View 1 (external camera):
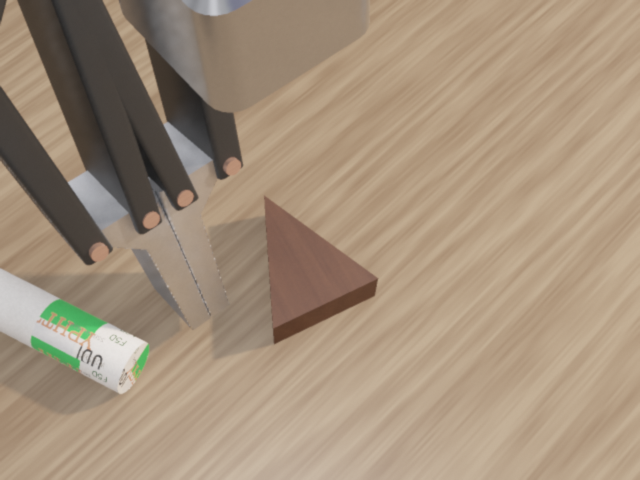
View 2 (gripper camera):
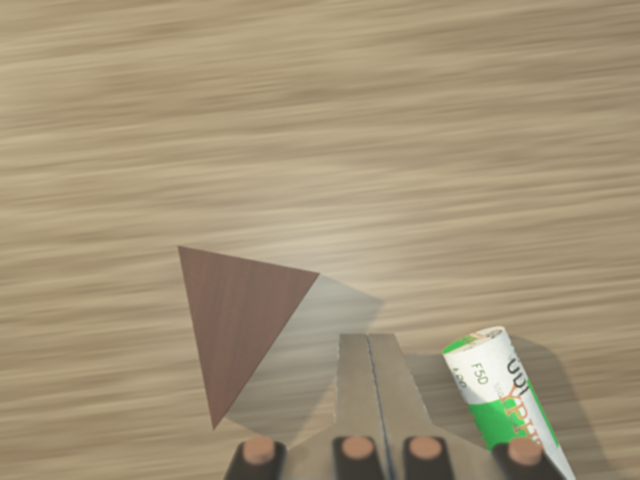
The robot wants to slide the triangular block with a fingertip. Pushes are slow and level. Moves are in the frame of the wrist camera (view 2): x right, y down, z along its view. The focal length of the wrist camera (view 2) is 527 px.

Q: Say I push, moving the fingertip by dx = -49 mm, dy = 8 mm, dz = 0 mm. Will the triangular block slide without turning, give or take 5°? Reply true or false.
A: false
